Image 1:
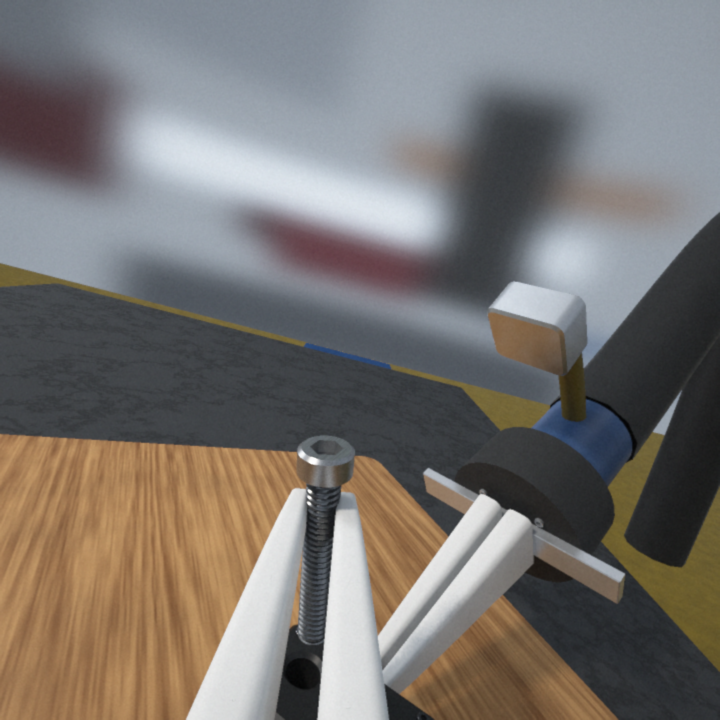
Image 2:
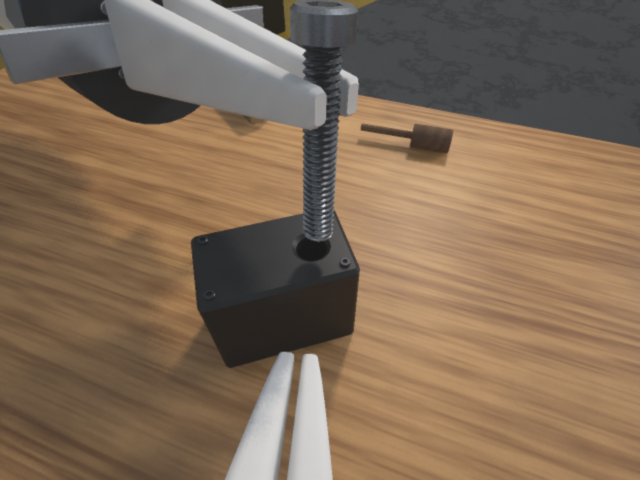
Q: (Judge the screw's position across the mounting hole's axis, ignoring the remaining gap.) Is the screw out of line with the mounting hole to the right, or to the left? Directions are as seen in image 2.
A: right

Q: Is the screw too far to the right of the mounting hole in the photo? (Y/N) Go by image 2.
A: Y

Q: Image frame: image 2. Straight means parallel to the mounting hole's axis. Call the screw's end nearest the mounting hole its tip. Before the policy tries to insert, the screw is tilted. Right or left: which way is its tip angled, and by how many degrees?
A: Left, 3.0 degrees

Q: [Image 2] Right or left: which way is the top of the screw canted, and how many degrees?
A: Right, 3.0 degrees

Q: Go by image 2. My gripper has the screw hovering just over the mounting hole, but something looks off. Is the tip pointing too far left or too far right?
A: Too far left.

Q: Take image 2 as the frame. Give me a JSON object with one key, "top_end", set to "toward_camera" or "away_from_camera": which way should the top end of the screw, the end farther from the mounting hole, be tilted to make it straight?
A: {"top_end": "toward_camera"}

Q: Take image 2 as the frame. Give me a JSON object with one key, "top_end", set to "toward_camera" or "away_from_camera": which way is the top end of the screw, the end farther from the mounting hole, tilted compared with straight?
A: {"top_end": "away_from_camera"}

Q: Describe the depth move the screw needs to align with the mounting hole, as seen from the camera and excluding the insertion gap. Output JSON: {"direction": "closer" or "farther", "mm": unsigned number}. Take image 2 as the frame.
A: {"direction": "farther", "mm": 3.3}

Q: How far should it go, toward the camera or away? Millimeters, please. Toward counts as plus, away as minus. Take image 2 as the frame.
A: -3.3 mm

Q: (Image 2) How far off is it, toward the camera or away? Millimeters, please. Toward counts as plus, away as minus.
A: +3.3 mm
